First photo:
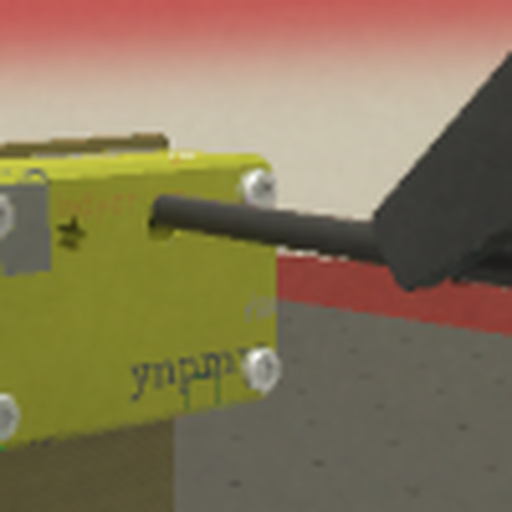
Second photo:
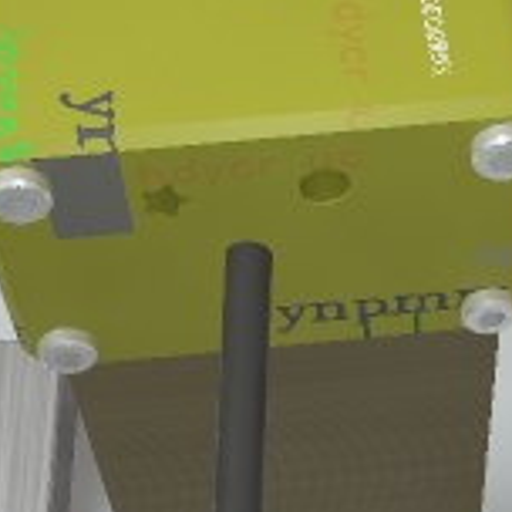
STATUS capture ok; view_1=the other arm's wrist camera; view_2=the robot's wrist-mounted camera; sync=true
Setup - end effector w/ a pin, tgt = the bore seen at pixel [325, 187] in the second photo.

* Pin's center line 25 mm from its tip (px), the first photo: (292, 230)
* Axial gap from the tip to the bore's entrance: 10.1 mm
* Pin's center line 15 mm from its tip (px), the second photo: (243, 392)
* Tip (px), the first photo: (165, 210)
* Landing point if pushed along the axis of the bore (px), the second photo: (241, 170)
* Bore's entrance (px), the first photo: (162, 226)
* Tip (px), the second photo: (249, 255)
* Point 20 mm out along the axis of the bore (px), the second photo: (345, 356)
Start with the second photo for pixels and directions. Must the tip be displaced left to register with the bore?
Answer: No
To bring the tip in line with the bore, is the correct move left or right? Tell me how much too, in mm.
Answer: 8.0 mm right
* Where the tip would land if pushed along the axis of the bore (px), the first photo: (117, 206)
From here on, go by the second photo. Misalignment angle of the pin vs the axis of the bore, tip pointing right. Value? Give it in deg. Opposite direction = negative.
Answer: 6
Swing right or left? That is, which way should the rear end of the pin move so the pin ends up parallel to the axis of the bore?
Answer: Right
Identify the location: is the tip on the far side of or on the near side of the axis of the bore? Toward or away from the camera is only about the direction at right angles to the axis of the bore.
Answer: Near side
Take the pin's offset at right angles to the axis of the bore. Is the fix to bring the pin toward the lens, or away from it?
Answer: Away from the lens, 3.6 mm.
